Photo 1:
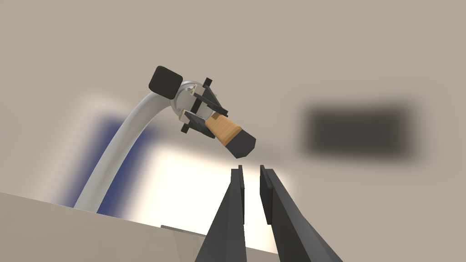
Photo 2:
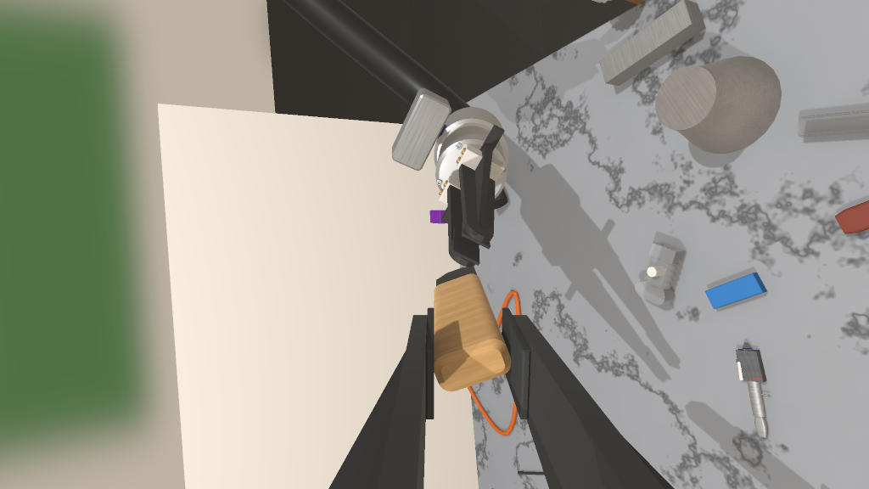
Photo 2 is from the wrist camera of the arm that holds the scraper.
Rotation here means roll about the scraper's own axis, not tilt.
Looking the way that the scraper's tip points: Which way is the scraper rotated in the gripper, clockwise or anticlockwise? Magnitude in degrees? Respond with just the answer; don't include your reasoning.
20° anticlockwise
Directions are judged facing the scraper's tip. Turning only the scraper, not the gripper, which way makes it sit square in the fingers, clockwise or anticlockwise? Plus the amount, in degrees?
20° anticlockwise
